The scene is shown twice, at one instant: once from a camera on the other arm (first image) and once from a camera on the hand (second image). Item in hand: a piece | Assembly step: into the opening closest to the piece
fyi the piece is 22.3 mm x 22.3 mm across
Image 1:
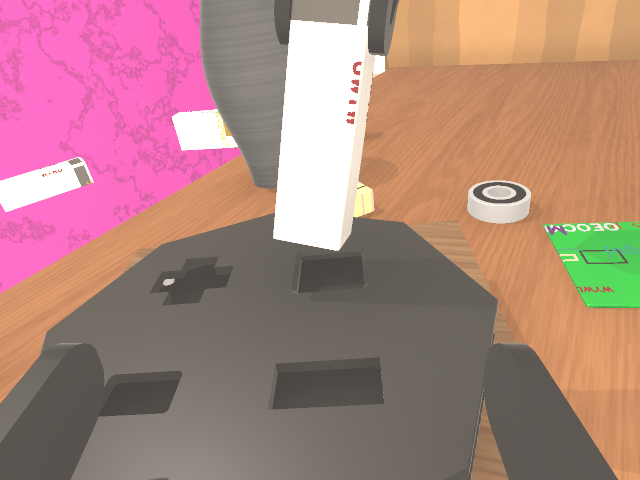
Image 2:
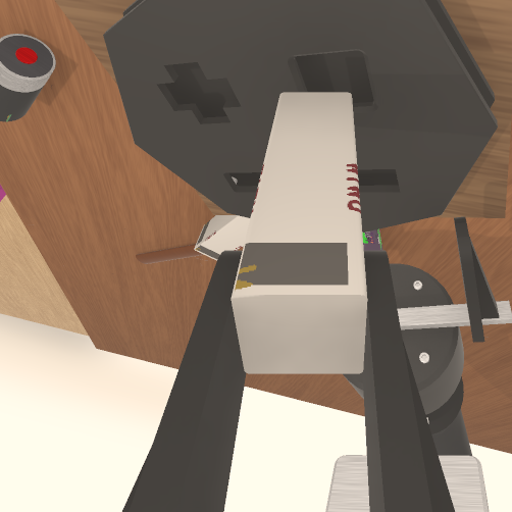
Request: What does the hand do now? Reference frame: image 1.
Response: Tilt the piece's back end 14° left and 12° towards the camera, pivoting on its tip. Turn it 12° counterclockwise, as seen from its back end. Shift the piece 4.0 mm right and 2.2 mm away from the camera. Then push it straight in.
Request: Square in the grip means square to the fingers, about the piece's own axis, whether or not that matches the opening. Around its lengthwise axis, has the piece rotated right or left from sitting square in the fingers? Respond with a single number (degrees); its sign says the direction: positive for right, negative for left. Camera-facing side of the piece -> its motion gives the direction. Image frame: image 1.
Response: 0
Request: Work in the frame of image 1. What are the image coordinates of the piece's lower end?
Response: [313, 235]
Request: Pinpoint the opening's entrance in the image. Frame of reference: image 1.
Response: [330, 267]
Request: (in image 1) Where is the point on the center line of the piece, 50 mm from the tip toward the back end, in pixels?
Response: [331, 81]
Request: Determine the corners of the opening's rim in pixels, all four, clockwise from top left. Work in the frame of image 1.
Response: [300, 252], [361, 247], [364, 285], [295, 290]
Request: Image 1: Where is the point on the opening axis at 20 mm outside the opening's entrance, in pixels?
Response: [323, 220]
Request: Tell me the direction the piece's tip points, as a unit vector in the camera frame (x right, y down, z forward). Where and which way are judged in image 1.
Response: [-0.11, 0.94, 0.31]
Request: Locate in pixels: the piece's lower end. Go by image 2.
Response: [316, 124]
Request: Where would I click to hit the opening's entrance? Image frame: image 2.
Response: [334, 85]
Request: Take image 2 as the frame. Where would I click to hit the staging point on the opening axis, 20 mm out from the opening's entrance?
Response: [323, 126]
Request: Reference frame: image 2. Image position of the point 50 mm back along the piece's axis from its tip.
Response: [309, 232]
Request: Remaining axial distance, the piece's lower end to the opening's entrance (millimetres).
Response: 15.9 mm
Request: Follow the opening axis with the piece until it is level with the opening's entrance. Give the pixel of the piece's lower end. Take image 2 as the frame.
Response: [325, 91]
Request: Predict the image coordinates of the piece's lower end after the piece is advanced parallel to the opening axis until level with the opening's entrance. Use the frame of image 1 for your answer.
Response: [319, 272]
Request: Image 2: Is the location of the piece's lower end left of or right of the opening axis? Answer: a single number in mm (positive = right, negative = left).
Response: -2.2
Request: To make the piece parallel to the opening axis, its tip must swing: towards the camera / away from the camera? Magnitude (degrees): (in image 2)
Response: towards, 18°
